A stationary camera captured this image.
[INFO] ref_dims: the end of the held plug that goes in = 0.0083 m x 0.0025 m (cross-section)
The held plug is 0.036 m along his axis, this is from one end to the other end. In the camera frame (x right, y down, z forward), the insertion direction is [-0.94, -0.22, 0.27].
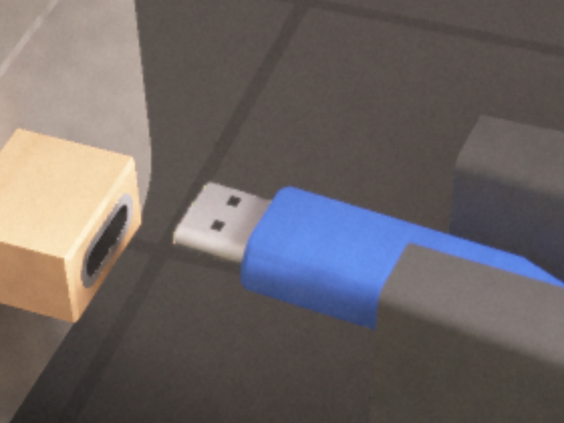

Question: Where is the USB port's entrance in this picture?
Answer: [107, 240]

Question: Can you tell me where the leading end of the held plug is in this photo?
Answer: [190, 213]

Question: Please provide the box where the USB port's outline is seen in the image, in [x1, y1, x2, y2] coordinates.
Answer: [85, 203, 127, 276]

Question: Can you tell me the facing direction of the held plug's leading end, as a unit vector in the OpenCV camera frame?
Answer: [-0.94, -0.27, 0.21]

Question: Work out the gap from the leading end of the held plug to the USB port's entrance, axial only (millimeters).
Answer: 9.9

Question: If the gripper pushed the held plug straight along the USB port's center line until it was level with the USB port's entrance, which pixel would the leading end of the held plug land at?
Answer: [91, 188]

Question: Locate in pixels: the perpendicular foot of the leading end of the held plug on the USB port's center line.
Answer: [204, 265]

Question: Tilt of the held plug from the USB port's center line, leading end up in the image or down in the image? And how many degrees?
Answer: 3° up

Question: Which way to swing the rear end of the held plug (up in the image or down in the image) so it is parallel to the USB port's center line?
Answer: up

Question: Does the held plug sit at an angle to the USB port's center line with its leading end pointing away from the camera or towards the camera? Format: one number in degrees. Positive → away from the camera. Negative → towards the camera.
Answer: -4

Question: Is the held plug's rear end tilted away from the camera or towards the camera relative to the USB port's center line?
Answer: away

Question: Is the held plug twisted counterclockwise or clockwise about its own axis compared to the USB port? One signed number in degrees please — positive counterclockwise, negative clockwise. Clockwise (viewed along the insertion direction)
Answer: -5

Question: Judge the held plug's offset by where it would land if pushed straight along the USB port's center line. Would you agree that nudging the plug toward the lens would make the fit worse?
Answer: Yes

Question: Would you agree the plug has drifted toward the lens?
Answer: Yes
